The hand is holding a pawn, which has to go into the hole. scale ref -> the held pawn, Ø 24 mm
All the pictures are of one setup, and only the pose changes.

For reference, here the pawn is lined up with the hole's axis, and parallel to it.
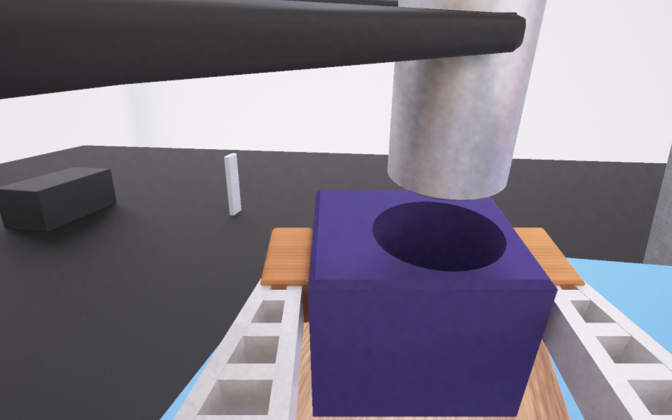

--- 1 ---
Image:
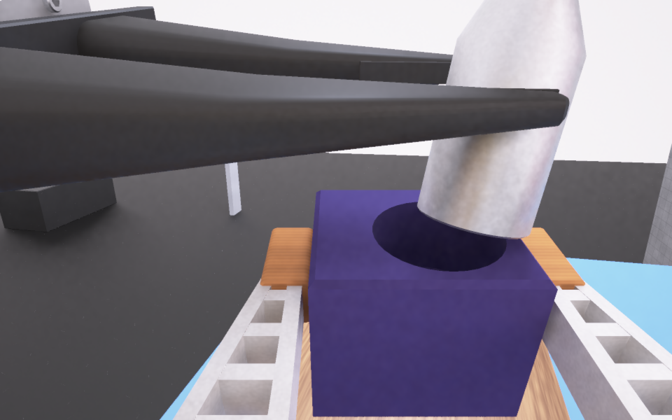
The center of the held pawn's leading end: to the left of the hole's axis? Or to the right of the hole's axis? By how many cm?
right, 0.66 cm
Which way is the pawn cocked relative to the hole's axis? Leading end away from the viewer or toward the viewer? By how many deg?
toward, 16°

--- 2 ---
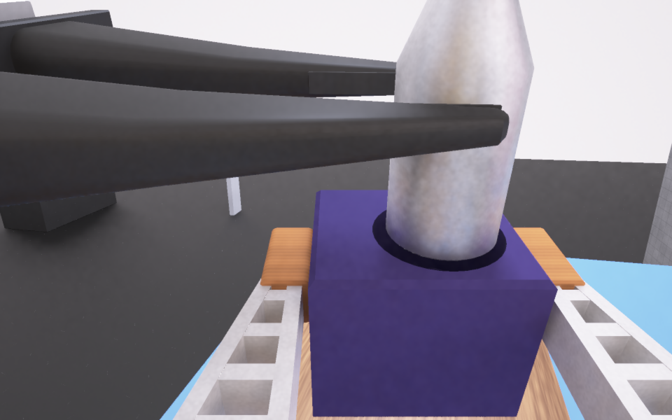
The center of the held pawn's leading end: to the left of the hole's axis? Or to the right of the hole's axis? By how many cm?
right, 0.04 cm
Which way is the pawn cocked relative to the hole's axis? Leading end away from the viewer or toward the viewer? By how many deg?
0°

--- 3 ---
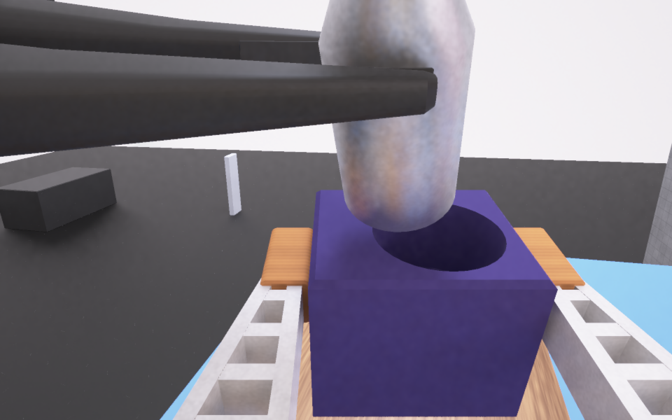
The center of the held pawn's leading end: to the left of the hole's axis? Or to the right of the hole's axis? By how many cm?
left, 0.94 cm
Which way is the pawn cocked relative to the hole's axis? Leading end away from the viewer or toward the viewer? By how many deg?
away, 21°

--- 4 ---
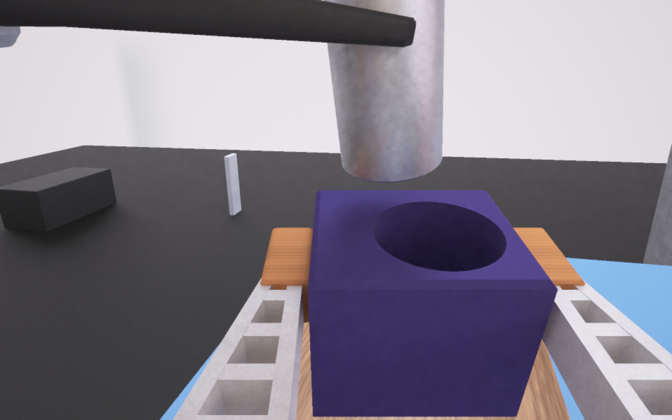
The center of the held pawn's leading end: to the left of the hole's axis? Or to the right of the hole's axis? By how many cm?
left, 1.22 cm
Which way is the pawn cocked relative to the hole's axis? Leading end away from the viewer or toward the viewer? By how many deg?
away, 4°
